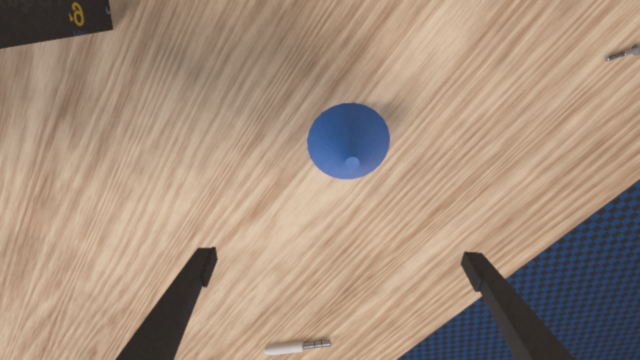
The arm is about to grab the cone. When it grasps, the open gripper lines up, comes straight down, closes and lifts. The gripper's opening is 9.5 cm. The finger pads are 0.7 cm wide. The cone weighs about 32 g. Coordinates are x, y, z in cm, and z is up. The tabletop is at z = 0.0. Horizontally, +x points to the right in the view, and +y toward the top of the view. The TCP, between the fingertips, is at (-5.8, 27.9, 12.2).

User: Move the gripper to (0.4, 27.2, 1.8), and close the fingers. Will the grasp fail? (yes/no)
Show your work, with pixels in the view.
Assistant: Open fingertips: (353, 155) and (493, 158)
Their height above the table: 1.8 cm
Way in: a finger hits the cone at (354, 168).
Answer: yes
